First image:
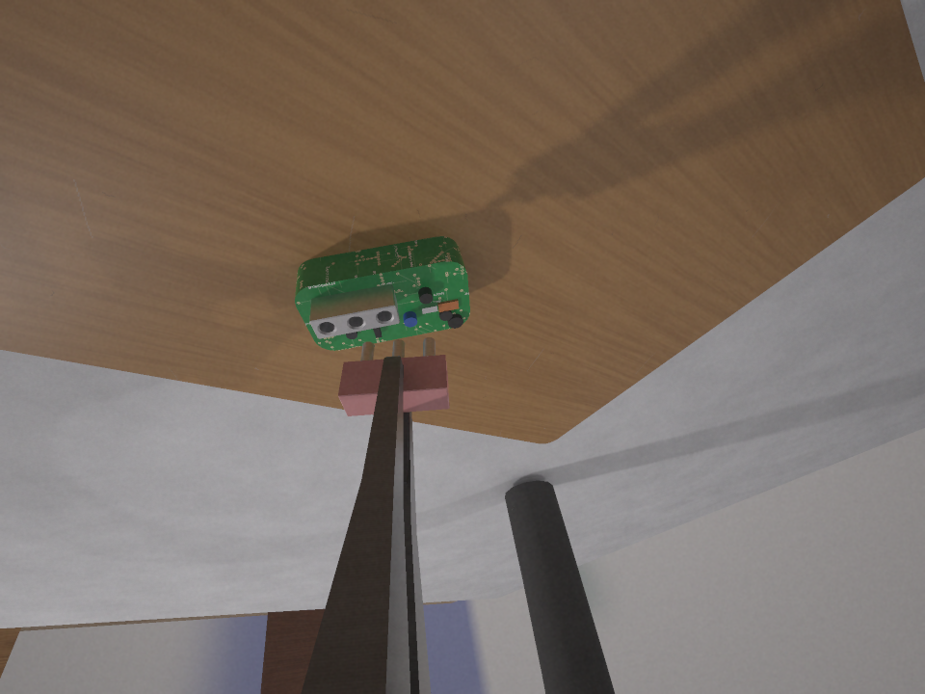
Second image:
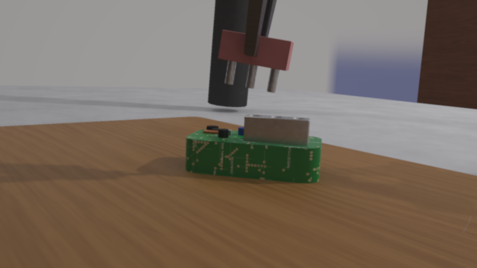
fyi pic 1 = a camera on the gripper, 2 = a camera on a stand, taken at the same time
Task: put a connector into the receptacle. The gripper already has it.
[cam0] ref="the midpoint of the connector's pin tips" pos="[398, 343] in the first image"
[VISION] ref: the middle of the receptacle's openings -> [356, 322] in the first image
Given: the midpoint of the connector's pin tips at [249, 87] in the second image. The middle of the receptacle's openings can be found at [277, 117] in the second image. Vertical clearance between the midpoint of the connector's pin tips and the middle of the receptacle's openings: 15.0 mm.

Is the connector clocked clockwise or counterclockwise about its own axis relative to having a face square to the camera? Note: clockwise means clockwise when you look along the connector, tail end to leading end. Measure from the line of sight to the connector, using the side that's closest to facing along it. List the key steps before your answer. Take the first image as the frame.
Across its leading end, its midline runs from [363, 346] to [434, 340]
Square to the camera, that would run from [362, 341] to [434, 345]
So it's rolled about 11° counterclockwise
Final answer: Counterclockwise
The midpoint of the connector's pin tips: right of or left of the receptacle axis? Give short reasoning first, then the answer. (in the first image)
Leading end at [398, 343], receptacle at [356, 322]
Gap along the axis ≈ 15.0 mm
Pushed straight in, it lands at [395, 317]
Its miss has a component of 39.7 px right
Scale that way ≈ 2.45 px/mm
Offset = 39.7 / 2.45 = 16.2 mm
Final answer: Right
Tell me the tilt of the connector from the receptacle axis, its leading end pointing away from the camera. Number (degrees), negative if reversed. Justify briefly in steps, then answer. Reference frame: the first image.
Leading end at [398, 343]
10 mm back along its center line: [397, 363]
If it were straight, that would be at [401, 362]
The difference has a component of 0.1 px closer to the camera
At about 1.66 px/mm, that's 0.1 / 1.66 = 0.1 mm
Its tail end leans asin(0.1 / 10) = 1° that way, so its leading end points farther from the camera
Final answer: 1
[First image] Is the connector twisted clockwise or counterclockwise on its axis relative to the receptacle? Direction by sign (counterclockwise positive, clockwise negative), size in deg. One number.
-2
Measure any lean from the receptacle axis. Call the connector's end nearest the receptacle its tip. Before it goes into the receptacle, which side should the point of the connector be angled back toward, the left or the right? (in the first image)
It should be angled back toward the left.
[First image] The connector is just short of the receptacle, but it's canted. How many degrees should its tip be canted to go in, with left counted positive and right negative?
+8°
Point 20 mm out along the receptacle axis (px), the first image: [357, 359]
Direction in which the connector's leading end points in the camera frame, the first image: [-0.06, -0.75, 0.66]
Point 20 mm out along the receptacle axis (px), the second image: [279, 80]
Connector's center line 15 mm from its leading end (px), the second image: [254, 60]
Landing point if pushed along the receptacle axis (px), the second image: [248, 114]
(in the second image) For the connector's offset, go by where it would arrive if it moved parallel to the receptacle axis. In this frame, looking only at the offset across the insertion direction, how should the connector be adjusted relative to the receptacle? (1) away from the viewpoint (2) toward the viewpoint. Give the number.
2
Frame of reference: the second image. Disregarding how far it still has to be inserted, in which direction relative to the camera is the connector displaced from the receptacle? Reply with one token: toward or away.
away
